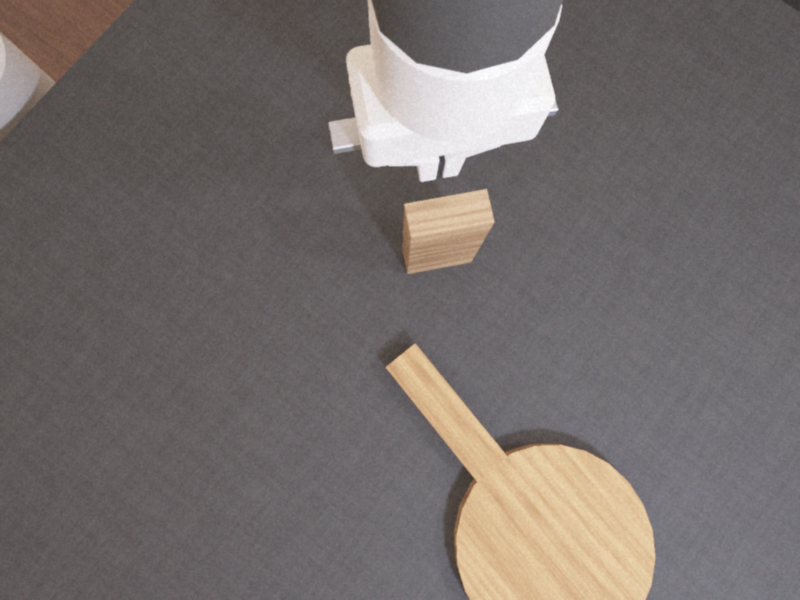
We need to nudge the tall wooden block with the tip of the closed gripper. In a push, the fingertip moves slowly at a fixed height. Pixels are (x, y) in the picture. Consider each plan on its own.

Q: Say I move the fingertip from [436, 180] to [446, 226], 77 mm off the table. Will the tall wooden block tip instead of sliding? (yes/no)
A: yes

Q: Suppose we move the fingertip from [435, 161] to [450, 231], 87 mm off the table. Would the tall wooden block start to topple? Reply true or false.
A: true

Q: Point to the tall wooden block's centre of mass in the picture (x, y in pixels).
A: [442, 237]
